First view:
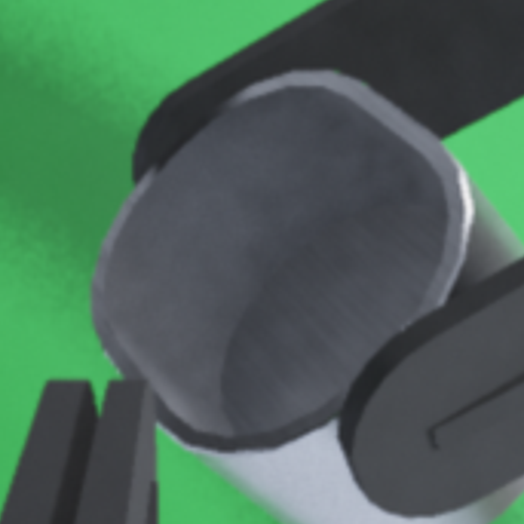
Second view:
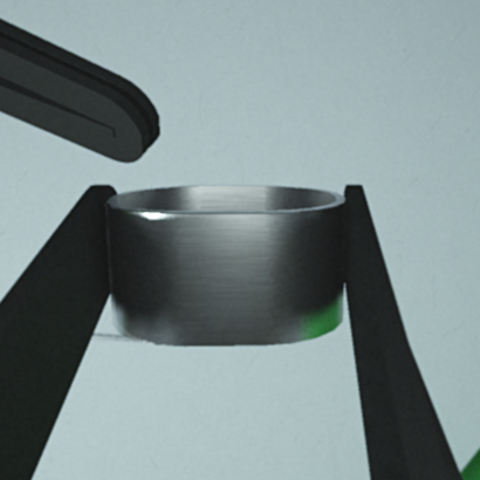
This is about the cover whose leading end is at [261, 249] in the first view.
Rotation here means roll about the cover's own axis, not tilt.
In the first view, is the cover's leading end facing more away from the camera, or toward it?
Toward

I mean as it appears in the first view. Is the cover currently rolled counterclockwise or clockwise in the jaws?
Counterclockwise

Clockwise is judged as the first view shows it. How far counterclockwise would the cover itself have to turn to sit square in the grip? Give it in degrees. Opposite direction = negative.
-3

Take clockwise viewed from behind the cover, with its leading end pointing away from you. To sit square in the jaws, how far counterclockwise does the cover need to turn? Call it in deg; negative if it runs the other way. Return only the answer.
3
